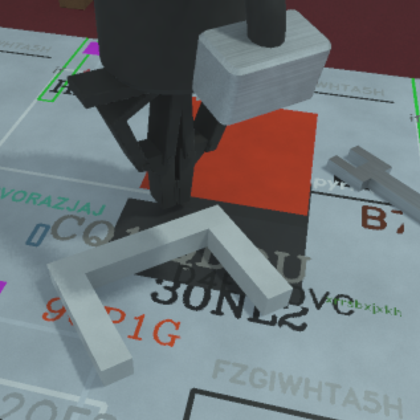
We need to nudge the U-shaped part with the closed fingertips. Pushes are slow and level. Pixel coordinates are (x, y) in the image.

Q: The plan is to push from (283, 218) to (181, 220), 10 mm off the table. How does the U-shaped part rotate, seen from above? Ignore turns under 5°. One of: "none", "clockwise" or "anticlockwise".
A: anticlockwise
